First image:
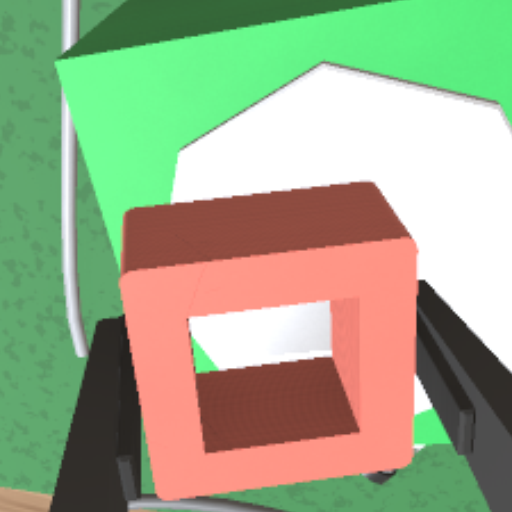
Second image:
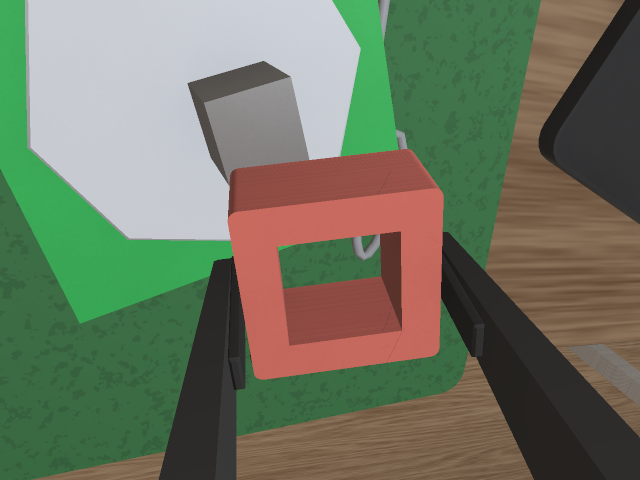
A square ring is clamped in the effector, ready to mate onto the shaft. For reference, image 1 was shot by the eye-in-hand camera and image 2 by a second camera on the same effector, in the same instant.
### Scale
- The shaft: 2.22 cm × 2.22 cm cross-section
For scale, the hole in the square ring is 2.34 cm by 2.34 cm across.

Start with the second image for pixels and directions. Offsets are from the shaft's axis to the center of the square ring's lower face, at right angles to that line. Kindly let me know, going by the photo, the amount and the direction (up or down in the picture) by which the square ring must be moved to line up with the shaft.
Up, 18 mm
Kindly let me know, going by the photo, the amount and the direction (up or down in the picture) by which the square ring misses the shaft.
Down, 18 mm
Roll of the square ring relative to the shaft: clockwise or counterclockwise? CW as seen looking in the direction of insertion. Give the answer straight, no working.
Clockwise
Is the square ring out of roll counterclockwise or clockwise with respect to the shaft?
Clockwise
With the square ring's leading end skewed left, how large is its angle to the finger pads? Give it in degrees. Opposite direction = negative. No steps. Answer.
0
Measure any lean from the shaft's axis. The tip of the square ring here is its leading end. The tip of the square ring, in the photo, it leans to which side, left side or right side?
right
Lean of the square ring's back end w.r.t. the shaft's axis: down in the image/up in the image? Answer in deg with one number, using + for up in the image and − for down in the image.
-3
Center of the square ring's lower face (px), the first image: (259, 305)
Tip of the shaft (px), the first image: (311, 306)
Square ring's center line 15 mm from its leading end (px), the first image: (272, 355)
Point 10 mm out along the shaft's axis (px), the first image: (307, 334)
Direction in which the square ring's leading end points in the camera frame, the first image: [-0.11, -0.48, 0.87]
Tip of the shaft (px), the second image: (259, 132)
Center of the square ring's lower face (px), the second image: (329, 239)
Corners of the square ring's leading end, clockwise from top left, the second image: (228, 168), (414, 147), (414, 299), (253, 320)
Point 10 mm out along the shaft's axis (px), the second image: (270, 143)
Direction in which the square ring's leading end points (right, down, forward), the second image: [-0.11, -0.48, 0.87]
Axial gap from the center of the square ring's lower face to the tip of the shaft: 29 mm
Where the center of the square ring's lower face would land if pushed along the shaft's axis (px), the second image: (289, 194)
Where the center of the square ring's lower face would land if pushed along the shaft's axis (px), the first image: (276, 225)
